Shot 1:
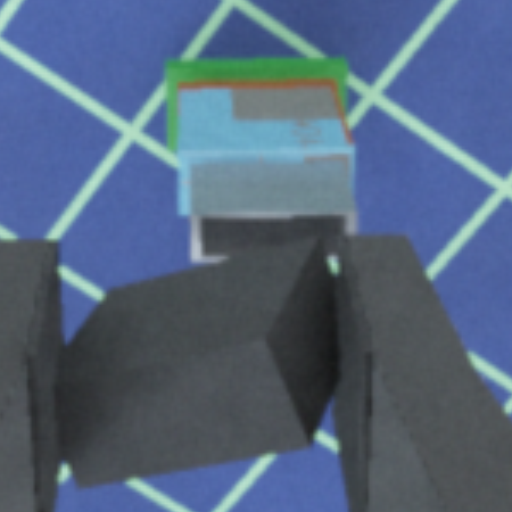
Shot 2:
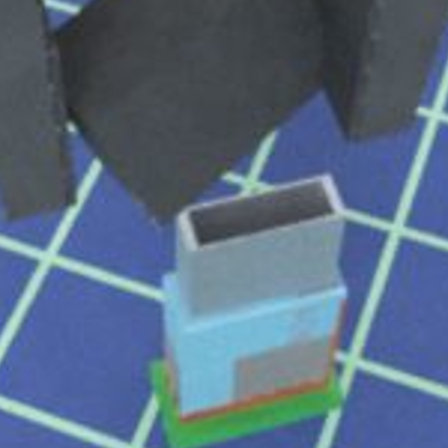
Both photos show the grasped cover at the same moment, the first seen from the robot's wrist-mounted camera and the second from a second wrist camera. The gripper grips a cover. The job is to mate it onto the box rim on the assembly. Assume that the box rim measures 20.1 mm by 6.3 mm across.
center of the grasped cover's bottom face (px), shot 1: (231, 308)
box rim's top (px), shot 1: (273, 236)
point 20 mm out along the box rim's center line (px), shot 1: (283, 313)
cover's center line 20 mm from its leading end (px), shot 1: (174, 405)
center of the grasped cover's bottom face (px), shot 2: (218, 121)
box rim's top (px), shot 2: (260, 212)
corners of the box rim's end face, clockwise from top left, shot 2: (175, 210), (329, 174), (346, 214), (189, 252)
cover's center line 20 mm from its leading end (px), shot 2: (165, 19)
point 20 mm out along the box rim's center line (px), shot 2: (269, 112)
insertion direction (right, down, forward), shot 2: [0.00, 0.60, 0.80]
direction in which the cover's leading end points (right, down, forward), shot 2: [0.28, 0.49, 0.83]
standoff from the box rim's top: 19.7 mm
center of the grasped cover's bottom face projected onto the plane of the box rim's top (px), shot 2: (215, 219)
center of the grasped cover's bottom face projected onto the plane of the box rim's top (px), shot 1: (226, 233)
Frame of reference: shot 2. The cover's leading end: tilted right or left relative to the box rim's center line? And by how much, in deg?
right, 16°
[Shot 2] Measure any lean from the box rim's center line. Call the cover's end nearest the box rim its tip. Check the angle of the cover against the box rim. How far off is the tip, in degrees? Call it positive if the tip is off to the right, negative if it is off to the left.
+16°
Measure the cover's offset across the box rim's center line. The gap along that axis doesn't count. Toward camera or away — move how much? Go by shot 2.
1.5 mm away from the camera.
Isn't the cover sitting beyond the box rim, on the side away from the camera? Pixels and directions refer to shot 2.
No
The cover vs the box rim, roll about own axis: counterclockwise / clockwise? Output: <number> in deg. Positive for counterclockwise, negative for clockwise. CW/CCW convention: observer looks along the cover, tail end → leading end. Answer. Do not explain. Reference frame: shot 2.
22
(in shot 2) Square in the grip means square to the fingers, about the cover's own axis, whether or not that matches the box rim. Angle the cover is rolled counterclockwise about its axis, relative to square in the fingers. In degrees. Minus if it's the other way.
22
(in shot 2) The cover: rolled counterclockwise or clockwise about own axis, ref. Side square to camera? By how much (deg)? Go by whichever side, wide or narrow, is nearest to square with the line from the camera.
counterclockwise, 16°
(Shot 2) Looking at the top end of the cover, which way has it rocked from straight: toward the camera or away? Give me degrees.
Toward the camera, 8°
